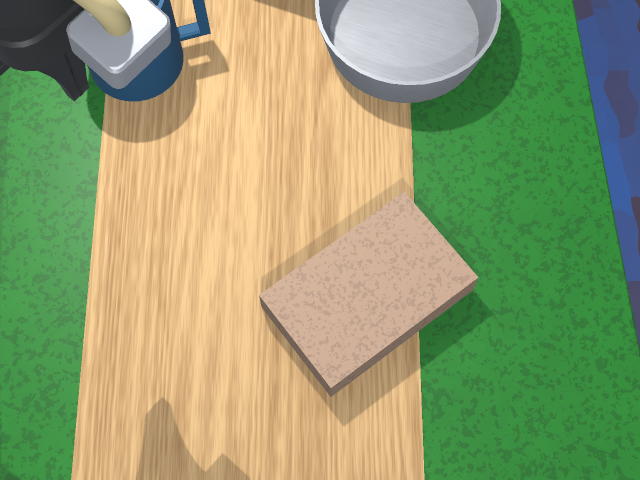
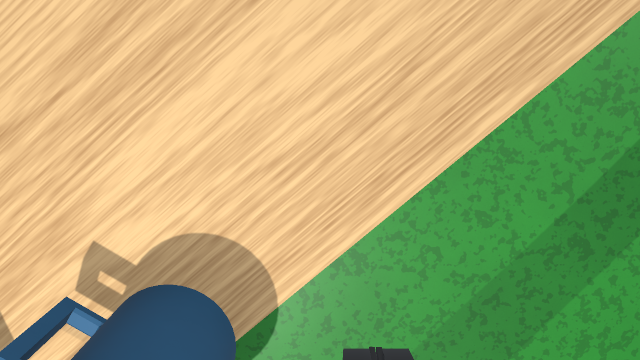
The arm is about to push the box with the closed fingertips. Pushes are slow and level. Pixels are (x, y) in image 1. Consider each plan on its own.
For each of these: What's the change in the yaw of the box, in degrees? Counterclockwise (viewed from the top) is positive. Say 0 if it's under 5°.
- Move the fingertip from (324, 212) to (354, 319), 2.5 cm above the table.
31
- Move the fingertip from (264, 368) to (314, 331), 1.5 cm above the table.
0
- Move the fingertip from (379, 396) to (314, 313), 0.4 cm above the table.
-35
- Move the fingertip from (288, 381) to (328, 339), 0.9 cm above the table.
0
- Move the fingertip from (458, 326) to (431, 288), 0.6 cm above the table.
14
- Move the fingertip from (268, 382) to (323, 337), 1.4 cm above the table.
0
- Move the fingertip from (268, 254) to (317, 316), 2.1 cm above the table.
22
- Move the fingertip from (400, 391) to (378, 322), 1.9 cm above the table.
0
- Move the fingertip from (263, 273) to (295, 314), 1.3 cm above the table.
15
